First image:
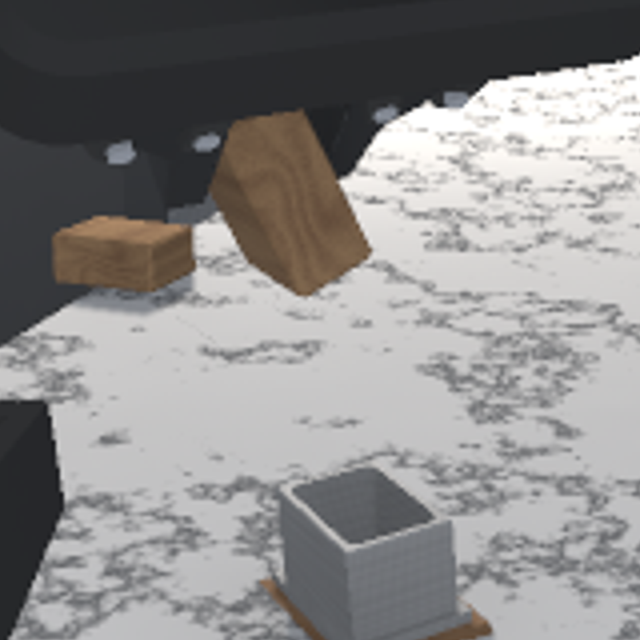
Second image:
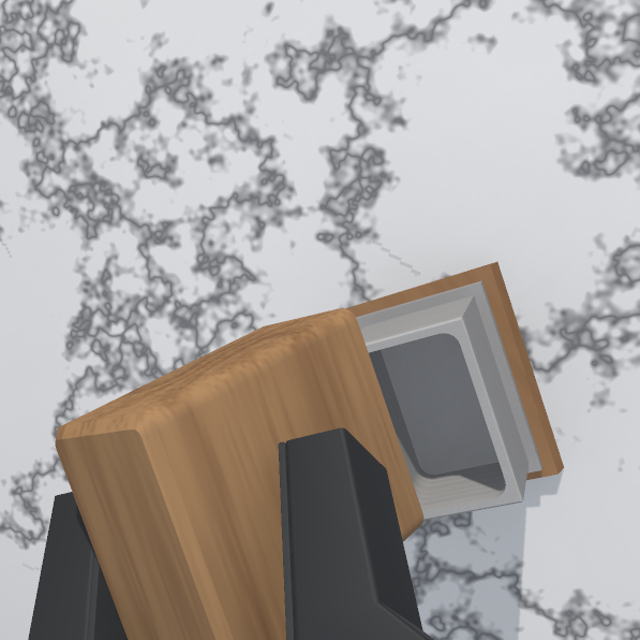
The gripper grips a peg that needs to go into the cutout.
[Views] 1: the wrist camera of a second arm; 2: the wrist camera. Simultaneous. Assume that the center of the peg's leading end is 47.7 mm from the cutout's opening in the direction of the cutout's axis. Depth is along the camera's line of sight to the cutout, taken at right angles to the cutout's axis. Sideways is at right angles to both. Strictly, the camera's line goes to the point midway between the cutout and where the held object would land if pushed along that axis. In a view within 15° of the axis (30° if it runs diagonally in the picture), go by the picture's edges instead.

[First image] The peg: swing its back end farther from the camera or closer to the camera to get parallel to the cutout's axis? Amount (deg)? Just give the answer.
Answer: Farther, 8°
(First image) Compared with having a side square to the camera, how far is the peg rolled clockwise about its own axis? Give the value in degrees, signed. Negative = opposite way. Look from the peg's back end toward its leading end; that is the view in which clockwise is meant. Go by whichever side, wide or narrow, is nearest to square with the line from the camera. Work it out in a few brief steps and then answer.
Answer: Across its leading end, its midline runs from [279, 280] to [341, 241]
Square to the camera, that would run from [276, 278] to [344, 244]
So it's rolled about 14° counterclockwise
So: -14
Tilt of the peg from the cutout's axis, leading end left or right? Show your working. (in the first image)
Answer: Leading end at [310, 261]
30 mm back along its center line: [245, 135]
If it were straight, that would be at [297, 117]
The difference has a component of 52.5 px left
At about 5.2 px/mm, that's 52.5 / 5.2 = 10.1 mm
Its back end leans asin(10.1 / 30) = 20° that way, so its leading end points right
So: Right
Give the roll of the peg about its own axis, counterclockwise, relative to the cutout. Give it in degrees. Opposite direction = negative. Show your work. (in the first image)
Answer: Across its leading end, its midline runs from [279, 280] to [341, 241]
Matched to the cutout, that would run from [279, 280] to [341, 241]
So it's rolled about 0°
So: 0
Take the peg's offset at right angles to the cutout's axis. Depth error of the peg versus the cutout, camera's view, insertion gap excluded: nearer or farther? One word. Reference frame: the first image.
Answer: farther
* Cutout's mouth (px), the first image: [361, 503]
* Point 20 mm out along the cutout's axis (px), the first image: [353, 412]
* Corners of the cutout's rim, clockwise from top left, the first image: [287, 488], [372, 463], [440, 518], [350, 547]
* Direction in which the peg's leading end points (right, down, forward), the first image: [0.33, 0.82, 0.46]
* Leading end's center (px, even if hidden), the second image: [341, 420]
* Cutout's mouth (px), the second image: [430, 425]
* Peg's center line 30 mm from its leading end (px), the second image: [192, 522]
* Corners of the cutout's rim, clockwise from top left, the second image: [353, 356], [455, 329], [510, 495], [407, 514]
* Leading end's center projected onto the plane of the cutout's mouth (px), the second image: [404, 337]
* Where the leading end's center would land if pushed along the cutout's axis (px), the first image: [330, 473]
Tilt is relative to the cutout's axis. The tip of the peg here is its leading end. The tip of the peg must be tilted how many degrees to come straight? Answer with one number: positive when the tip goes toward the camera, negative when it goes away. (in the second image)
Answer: -16°
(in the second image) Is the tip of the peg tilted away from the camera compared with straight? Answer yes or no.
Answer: no
